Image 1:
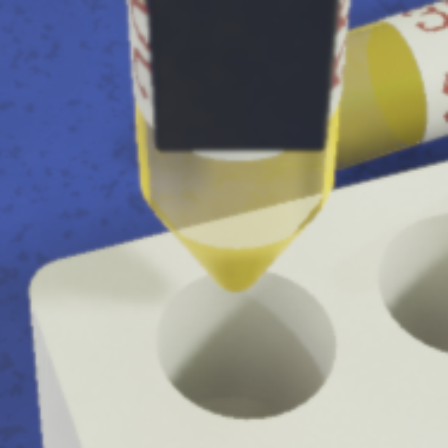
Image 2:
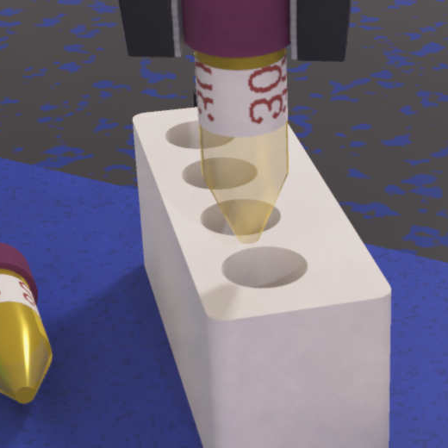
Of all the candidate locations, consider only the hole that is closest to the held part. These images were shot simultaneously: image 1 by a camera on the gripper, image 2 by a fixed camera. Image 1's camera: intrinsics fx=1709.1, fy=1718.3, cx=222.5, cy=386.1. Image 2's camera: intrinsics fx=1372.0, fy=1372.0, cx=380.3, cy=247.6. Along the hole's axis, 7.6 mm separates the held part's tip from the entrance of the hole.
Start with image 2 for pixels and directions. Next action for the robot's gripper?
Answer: Swing the held part's top 2° away from the viewer, pivoting on its leading end. Shift the held part 3.2 mm to the right and 1.0 mm away from the viewer. Then slide it straight in.
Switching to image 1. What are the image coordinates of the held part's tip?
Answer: (235, 273)
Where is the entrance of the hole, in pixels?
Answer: (246, 342)
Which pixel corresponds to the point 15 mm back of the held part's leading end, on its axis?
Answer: (236, 178)
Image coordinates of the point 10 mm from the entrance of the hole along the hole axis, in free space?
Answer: (251, 285)
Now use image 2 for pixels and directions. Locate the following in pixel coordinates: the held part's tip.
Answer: (248, 238)
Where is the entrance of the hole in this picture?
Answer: (264, 266)
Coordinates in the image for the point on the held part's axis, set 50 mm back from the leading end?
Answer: (238, 16)
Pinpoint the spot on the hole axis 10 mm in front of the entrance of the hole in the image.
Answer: (263, 225)
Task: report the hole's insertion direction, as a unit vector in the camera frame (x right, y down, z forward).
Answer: [-0.01, 0.88, 0.47]
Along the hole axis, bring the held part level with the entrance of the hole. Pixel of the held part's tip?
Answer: (249, 269)
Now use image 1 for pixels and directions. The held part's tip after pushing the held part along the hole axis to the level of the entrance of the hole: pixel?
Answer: (231, 317)
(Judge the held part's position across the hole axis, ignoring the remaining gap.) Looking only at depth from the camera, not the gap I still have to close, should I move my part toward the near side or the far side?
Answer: Toward the near side.
